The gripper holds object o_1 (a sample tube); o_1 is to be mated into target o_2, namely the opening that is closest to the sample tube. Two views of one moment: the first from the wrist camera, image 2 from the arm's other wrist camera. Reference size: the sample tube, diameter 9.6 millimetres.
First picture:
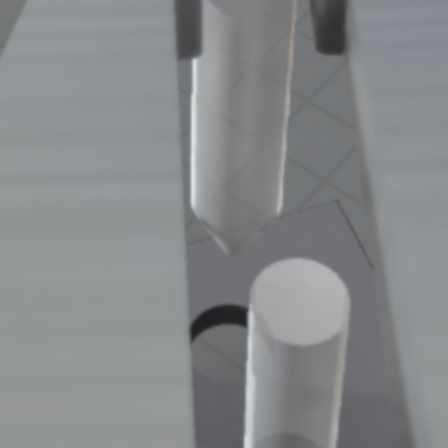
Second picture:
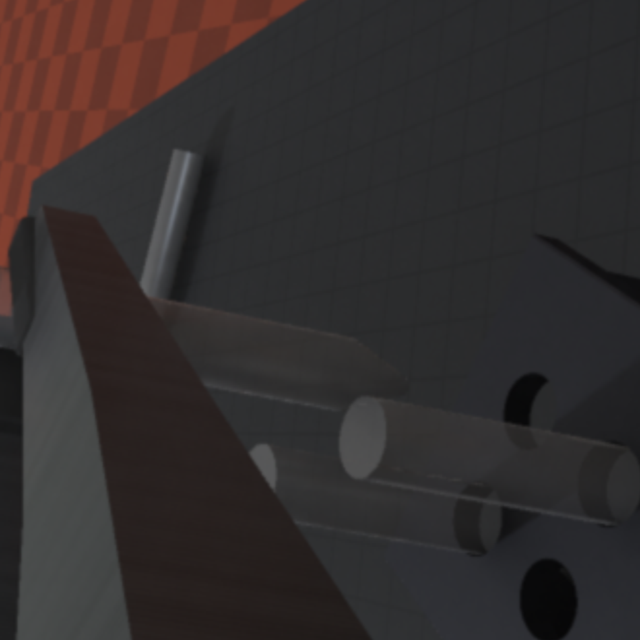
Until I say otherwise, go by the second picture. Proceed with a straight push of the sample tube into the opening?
Yes. It's lined up and straight, so guide it straight in.
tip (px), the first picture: (234, 246)
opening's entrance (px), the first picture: (230, 342)
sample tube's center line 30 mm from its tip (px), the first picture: (242, 65)
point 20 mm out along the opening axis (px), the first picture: (232, 239)
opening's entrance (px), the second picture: (529, 410)
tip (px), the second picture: (403, 385)
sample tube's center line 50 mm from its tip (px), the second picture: (41, 314)
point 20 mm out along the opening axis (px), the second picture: (395, 384)
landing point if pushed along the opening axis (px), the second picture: (530, 411)
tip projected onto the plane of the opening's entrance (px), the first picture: (232, 344)
